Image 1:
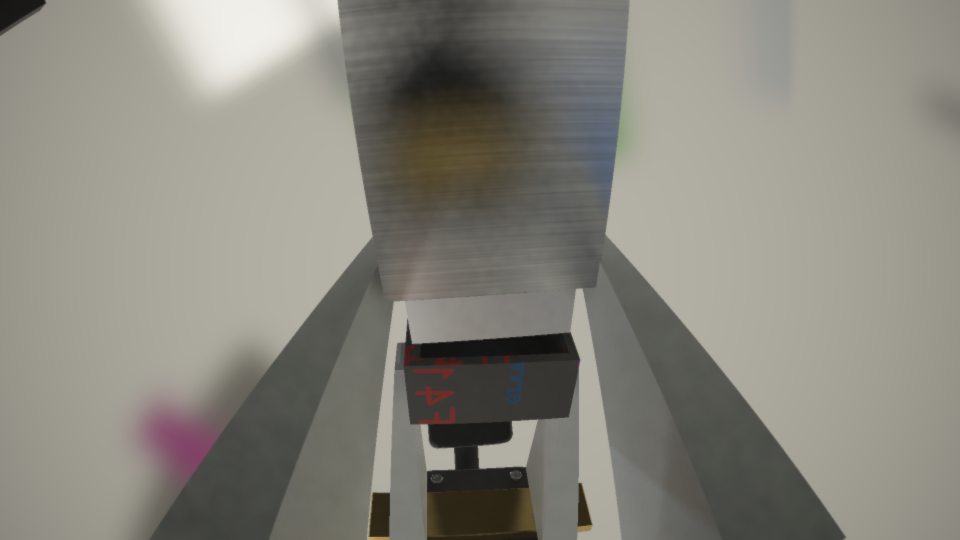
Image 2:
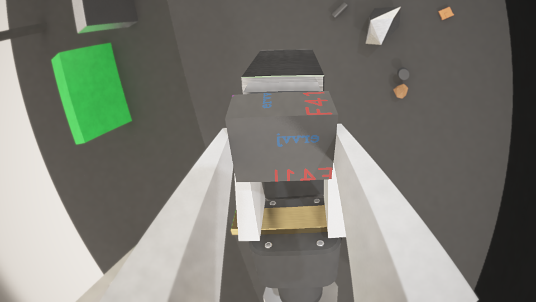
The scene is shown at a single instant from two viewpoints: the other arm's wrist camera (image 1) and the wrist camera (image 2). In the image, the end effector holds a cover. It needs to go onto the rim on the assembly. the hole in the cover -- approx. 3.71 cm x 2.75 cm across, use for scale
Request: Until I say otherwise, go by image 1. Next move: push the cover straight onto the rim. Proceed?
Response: Not yet. Swing the cover's tail end 3 degrees to the right and 7 degrees away from the viewer, pivoting on its leading end. Then slide it straight on.
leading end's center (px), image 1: (487, 321)
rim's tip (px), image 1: (487, 299)
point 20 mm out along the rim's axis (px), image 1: (488, 353)
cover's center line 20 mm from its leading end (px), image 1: (485, 377)
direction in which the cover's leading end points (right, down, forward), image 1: [0.02, -0.86, -0.51]
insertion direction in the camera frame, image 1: [-0.03, -0.79, -0.62]
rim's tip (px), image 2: (282, 117)
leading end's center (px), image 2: (281, 124)
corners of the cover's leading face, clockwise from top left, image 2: (232, 94), (328, 90), (324, 150), (241, 153)
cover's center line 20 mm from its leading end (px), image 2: (282, 149)
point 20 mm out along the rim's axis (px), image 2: (280, 136)
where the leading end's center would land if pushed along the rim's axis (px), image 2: (282, 117)
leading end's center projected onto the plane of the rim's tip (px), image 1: (487, 299)
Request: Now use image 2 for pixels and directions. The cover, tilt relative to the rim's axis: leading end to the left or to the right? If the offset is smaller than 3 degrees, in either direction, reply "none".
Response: left
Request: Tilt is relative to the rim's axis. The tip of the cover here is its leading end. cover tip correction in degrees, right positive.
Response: 4
